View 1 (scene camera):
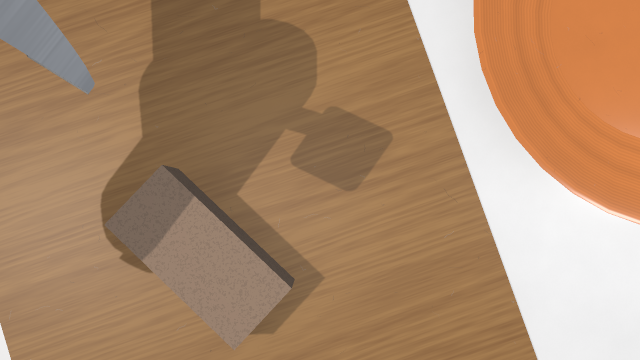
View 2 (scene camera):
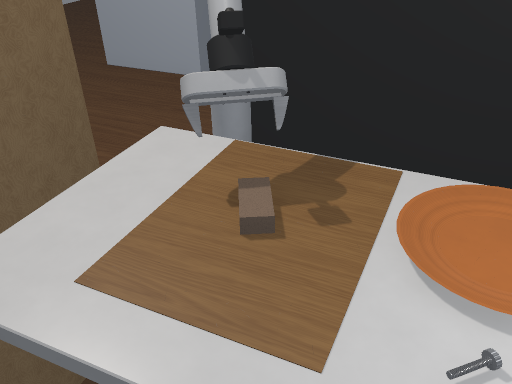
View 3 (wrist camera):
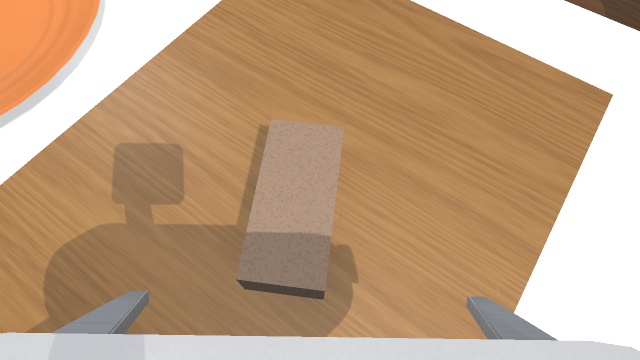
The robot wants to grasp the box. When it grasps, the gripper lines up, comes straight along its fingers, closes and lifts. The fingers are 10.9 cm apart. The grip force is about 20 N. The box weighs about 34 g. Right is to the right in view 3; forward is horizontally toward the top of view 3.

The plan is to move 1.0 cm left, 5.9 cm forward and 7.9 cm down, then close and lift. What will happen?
It's held firmly, and lifts cleanly.

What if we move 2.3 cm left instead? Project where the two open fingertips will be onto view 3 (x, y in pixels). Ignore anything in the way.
[80, 295] and [399, 300]
